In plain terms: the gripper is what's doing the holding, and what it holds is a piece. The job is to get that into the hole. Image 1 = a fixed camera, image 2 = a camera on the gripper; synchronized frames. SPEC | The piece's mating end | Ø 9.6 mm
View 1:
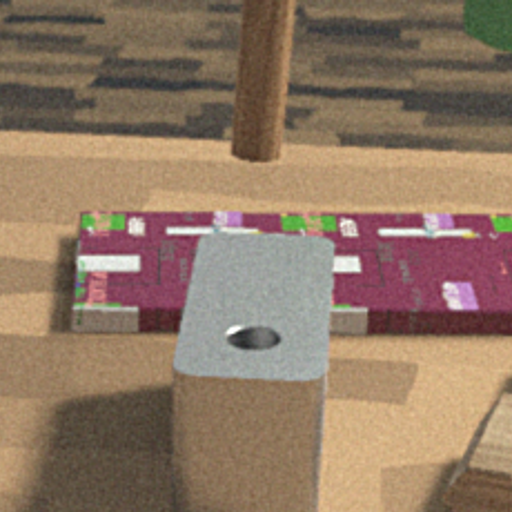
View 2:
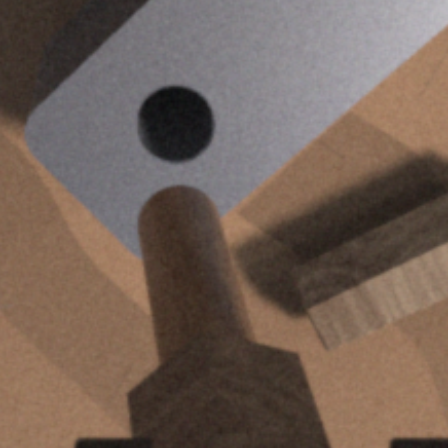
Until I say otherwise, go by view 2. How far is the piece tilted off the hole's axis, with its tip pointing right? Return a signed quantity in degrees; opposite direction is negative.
-4
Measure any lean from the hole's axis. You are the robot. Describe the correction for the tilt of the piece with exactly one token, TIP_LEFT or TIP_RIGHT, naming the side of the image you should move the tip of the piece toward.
TIP_RIGHT
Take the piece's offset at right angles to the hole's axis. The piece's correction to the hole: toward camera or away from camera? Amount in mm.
Away from camera, 1.1 mm.
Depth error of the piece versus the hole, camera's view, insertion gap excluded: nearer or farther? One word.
nearer
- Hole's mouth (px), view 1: x=253, y=338
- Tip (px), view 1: x=255, y=154
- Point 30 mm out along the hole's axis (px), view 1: x=257, y=196
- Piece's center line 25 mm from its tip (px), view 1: x=266, y=23
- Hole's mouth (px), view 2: x=174, y=125
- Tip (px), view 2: x=178, y=225
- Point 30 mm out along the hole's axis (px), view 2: x=177, y=207
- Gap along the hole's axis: 38.0 mm
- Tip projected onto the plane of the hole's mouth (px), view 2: x=174, y=117
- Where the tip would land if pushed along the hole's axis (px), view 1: x=249, y=336
